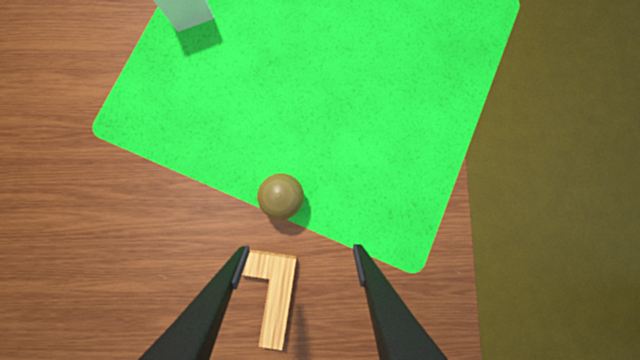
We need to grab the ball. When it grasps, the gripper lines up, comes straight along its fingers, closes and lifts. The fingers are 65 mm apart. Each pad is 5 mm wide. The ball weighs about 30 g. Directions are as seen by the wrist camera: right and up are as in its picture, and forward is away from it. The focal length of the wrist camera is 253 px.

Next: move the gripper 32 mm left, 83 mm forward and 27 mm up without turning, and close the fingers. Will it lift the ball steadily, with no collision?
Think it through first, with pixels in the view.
Open fingertips: (240, 196) and (307, 195)
Their height above the table: 29 mm
Way in: clear.
The fingers overlap it by 18 mm from their tips.
Width at the pads: 43 mm
Once gripped, the pads press on it about 10° from head-on.
Weight: about 30 g
Center of mass: (280, 196)
The pads can hold that.
Answer: Yes
